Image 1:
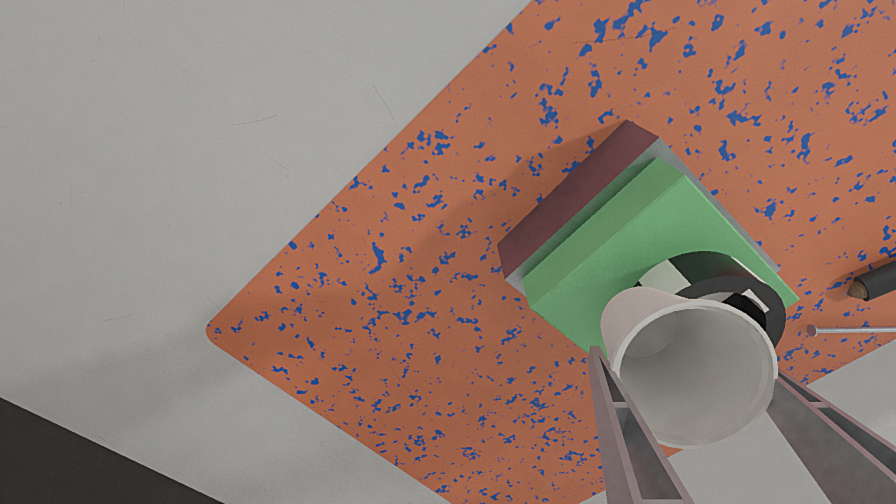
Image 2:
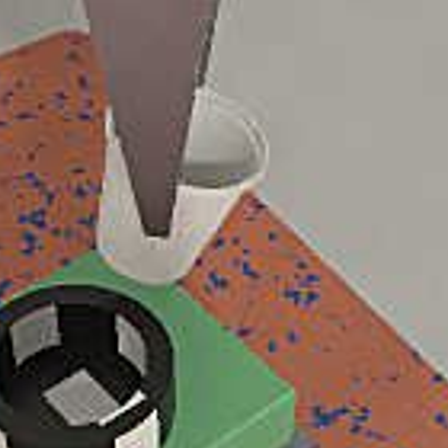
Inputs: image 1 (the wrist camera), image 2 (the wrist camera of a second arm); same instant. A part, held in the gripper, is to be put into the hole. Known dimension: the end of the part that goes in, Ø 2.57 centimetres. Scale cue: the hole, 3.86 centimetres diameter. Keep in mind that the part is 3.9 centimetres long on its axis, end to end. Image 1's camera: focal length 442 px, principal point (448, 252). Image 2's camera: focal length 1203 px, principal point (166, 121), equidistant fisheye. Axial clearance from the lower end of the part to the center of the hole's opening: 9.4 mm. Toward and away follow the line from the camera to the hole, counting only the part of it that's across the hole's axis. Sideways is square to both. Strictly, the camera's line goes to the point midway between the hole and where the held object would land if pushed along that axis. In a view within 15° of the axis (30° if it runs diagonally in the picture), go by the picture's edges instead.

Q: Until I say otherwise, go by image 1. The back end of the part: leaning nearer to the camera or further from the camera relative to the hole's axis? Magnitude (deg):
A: nearer, 16°
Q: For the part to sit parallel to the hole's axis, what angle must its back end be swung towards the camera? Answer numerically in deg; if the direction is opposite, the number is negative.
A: -16
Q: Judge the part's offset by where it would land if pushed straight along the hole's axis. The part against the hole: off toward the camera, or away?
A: toward the camera
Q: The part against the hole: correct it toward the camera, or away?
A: away
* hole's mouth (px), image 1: (711, 336)
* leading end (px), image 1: (639, 323)
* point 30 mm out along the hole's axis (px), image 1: (763, 397)
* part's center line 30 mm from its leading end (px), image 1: (677, 361)
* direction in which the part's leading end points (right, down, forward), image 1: [0.08, -0.19, 0.98]
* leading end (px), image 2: (144, 247)
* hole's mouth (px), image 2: (69, 362)
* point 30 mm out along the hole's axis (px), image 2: (59, 280)
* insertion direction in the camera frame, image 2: [0.02, 0.76, 0.65]
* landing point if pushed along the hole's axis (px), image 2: (145, 271)
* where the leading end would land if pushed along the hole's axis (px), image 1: (629, 307)
